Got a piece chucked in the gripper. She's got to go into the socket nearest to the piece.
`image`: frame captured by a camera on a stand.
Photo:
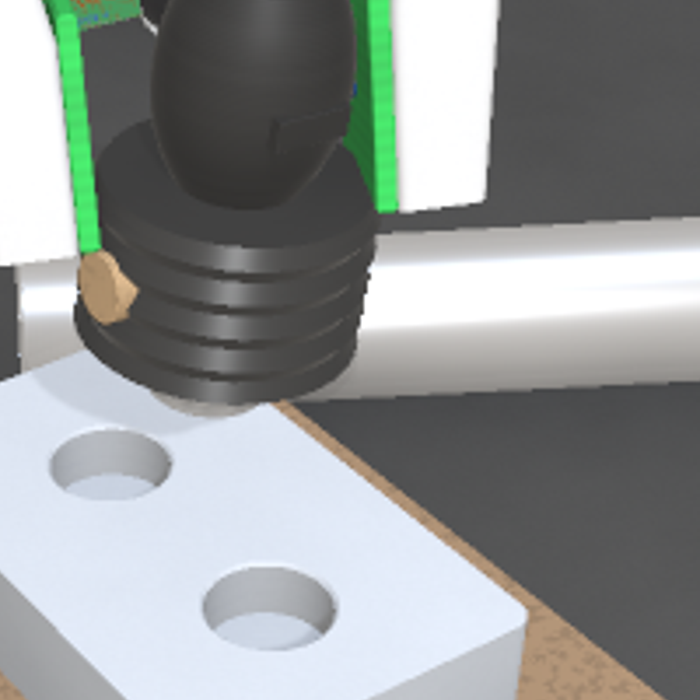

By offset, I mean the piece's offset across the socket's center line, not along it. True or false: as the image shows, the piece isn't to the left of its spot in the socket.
False

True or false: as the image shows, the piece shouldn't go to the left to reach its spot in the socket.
True

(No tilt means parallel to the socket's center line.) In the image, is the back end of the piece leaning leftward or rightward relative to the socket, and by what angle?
Rightward, 6°

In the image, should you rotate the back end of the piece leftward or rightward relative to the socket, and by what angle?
Leftward, 6°

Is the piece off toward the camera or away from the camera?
away from the camera

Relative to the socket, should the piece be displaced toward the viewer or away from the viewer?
Toward the viewer

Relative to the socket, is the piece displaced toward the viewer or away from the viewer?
Away from the viewer
